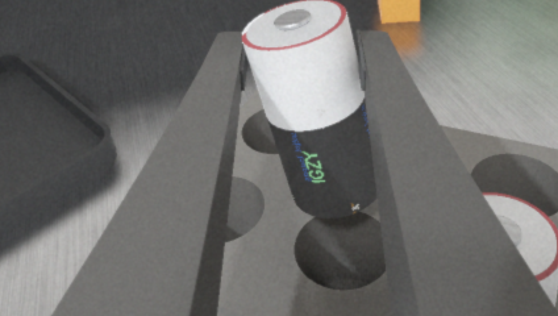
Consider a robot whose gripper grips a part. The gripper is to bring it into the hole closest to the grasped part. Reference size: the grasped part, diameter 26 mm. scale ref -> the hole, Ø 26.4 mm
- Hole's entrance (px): (343, 246)
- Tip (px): (338, 184)
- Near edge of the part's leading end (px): (341, 218)
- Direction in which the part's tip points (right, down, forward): [0.25, 0.89, 0.38]
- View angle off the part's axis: 51°
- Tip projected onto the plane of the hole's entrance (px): (341, 218)

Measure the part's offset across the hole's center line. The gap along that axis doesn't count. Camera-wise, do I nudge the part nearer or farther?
nearer

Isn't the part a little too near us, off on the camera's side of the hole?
No

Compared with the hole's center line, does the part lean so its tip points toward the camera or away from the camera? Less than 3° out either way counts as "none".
Toward

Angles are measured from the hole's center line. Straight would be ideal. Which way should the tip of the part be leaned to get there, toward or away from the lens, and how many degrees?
Away from the lens, 4°

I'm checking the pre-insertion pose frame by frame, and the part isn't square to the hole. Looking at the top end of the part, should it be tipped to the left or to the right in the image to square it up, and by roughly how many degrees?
To the right, about 9°
